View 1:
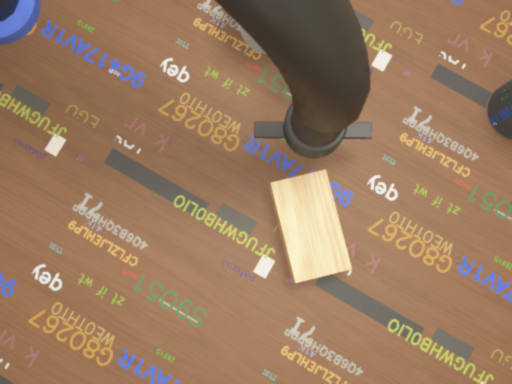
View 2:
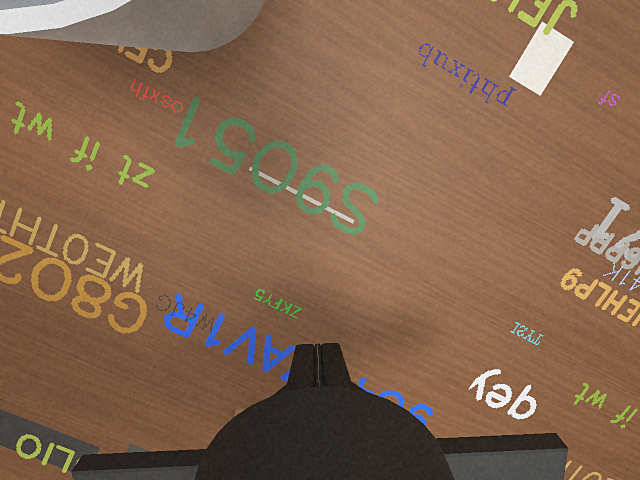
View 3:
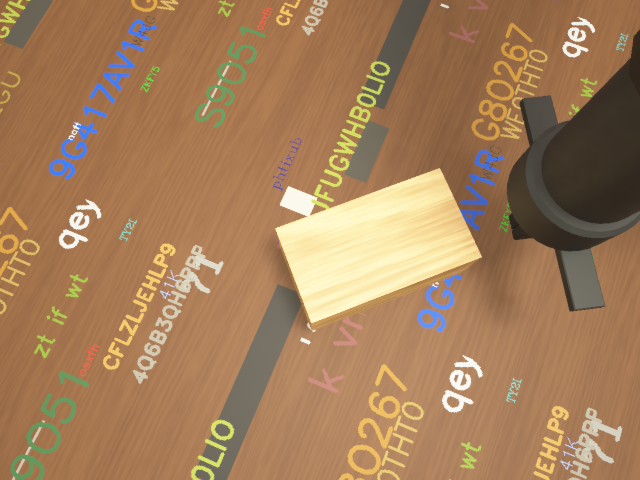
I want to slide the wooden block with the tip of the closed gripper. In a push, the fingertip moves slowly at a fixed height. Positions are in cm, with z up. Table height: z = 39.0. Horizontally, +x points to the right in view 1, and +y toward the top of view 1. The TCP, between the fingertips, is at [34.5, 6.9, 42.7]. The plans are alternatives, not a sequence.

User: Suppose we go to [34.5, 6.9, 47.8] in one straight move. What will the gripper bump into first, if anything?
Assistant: Nothing

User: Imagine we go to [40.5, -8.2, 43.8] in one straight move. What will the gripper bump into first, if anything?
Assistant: The wooden block

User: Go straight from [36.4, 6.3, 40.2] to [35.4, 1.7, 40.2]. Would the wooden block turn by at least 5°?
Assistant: No.

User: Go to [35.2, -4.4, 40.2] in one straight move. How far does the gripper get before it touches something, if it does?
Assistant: About 2.7 cm

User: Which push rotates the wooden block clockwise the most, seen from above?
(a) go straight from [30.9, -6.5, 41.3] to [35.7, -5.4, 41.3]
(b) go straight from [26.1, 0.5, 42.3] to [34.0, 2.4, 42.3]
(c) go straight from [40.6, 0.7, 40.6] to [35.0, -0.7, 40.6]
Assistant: (b)
